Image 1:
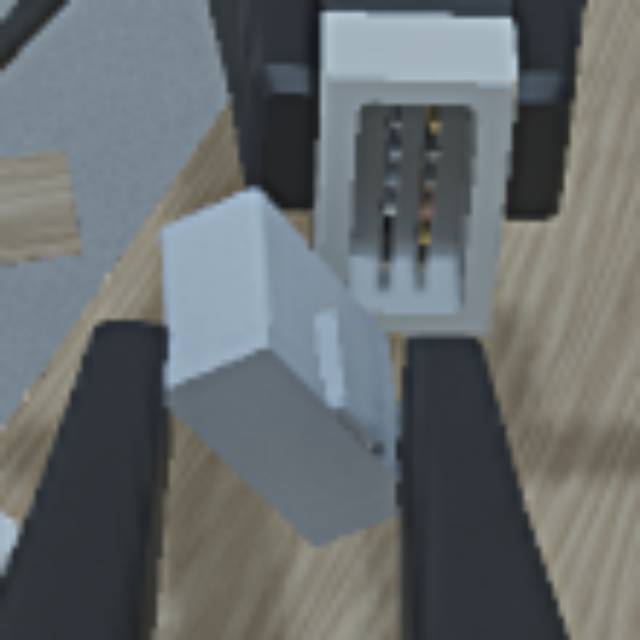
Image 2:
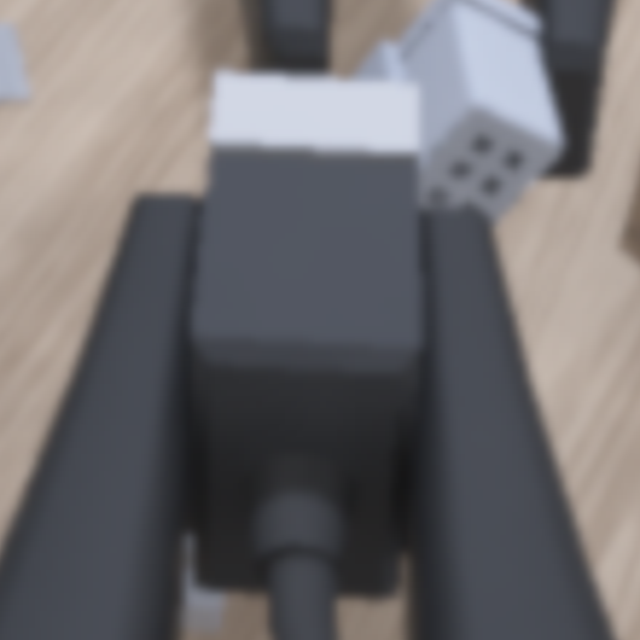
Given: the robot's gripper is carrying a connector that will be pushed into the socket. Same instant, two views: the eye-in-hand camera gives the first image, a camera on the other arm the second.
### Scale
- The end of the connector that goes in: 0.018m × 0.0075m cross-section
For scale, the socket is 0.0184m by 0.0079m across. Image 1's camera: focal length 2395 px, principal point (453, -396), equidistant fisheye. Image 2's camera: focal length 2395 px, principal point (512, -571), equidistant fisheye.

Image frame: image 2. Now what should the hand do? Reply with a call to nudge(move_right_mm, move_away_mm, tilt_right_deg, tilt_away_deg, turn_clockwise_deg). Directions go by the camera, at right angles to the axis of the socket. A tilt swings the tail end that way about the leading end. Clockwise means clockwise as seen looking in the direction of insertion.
nudge(-8.6, -3.9, 5, -5, 32)

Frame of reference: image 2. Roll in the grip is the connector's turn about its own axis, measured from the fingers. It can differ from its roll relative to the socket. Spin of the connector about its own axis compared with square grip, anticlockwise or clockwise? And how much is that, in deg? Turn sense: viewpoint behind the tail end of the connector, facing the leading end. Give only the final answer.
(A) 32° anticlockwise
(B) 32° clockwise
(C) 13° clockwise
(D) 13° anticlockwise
A

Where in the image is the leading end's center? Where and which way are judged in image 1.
(276, 283)

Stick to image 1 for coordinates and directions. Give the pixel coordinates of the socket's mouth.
(410, 212)

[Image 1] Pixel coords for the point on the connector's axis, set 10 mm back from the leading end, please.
(288, 398)

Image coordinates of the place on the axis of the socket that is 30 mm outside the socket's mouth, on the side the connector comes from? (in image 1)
(424, 547)

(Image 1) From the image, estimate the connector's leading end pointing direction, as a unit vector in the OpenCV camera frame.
[-0.12, -0.52, 0.84]

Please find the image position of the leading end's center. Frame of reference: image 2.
(442, 216)

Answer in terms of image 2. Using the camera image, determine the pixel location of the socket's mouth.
(311, 208)

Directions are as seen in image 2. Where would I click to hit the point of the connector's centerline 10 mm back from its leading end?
(427, 130)

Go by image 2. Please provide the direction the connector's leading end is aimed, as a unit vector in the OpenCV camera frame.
[0.13, 0.33, -0.93]

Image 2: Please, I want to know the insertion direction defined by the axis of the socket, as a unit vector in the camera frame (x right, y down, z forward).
[0.04, 0.42, -0.91]

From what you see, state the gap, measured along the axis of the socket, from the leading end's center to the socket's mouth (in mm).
4

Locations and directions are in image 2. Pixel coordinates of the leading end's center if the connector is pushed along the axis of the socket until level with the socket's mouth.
(443, 253)

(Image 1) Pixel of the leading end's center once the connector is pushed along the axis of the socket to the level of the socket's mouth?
(277, 248)

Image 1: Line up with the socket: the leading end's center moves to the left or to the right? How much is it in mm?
9 mm right
